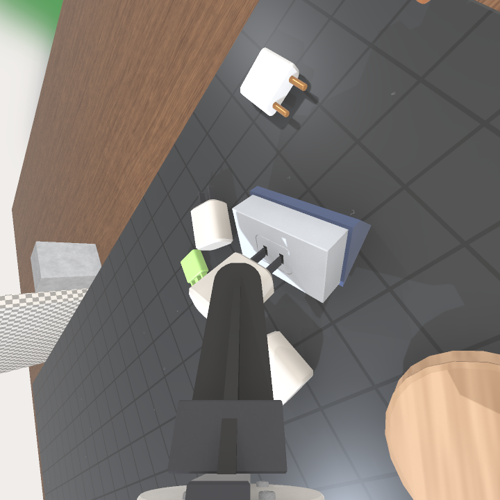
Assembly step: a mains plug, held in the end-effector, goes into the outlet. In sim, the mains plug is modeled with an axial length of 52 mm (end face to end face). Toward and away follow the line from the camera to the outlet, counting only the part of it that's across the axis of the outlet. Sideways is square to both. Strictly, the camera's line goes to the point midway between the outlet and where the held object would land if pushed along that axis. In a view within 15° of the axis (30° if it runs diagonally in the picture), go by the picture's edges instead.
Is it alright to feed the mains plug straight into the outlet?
Yes. It's lined up and straight, so slide it straight in.
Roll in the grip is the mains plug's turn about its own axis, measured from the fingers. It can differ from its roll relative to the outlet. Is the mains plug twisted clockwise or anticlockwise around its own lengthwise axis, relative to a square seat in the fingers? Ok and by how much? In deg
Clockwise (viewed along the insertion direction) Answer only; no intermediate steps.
11.3 degrees anticlockwise
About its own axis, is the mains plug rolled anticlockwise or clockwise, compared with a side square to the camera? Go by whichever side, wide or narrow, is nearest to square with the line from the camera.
Anticlockwise
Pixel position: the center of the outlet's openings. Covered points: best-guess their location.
(273, 254)
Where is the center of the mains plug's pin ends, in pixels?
(272, 255)
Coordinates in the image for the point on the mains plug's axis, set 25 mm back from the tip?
(243, 281)
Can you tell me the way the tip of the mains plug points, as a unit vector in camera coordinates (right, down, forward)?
[0.69, -0.56, 0.46]
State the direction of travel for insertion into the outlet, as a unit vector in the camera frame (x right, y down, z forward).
[0.69, -0.56, 0.46]
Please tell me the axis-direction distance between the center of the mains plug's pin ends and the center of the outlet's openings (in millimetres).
0.9
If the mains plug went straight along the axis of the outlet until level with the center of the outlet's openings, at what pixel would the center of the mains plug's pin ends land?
(273, 255)
